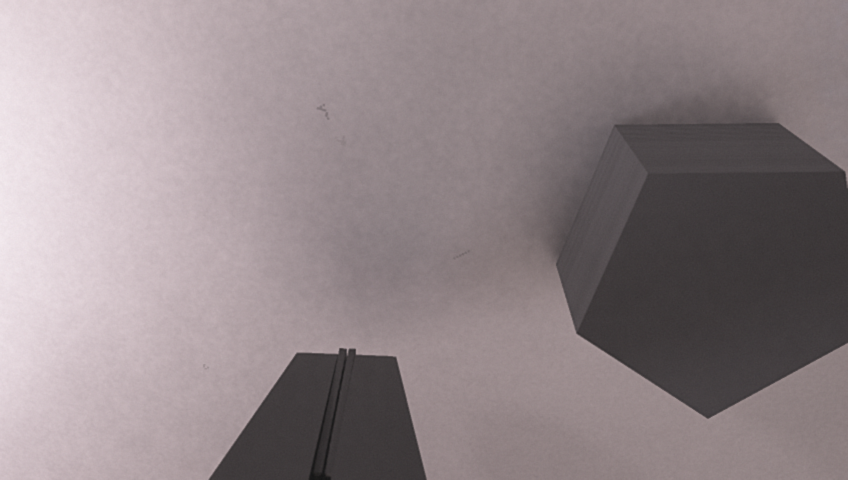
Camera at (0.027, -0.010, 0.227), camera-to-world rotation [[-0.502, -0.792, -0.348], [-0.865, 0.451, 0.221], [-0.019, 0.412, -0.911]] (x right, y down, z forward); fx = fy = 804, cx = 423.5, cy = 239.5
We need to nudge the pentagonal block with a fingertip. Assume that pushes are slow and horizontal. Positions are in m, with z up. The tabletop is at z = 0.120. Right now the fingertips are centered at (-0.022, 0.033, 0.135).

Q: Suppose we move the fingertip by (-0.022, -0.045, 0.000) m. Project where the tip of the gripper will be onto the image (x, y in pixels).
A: (716, 361)

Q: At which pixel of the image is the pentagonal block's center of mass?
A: (703, 256)

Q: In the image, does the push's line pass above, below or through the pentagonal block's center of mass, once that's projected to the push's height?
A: Below it

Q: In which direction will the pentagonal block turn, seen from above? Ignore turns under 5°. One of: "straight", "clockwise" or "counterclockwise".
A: counterclockwise
